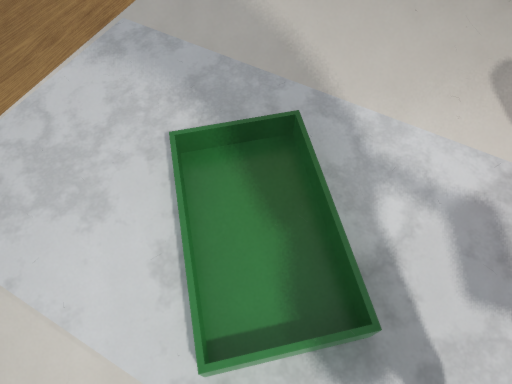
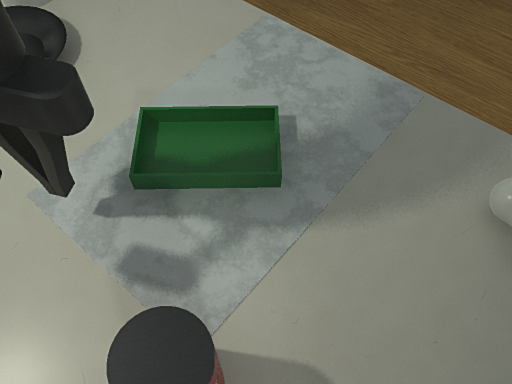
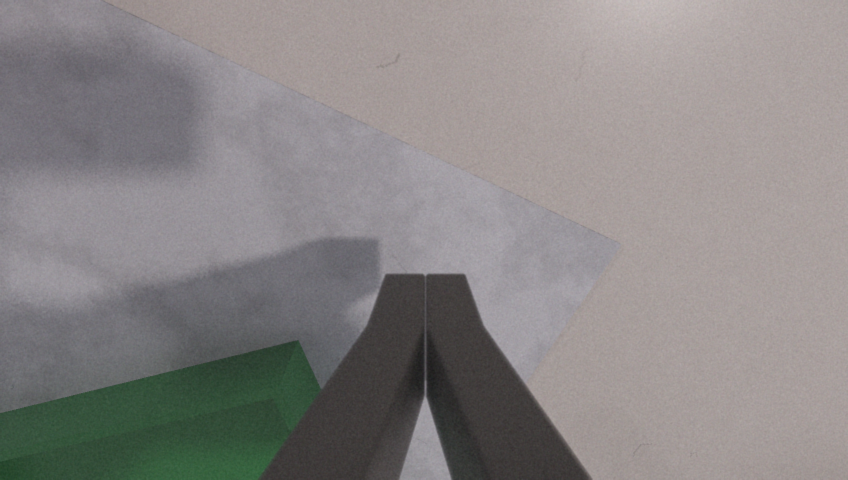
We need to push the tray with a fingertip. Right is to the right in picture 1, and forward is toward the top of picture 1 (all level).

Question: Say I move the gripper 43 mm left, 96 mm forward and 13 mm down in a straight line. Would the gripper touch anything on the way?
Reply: No.
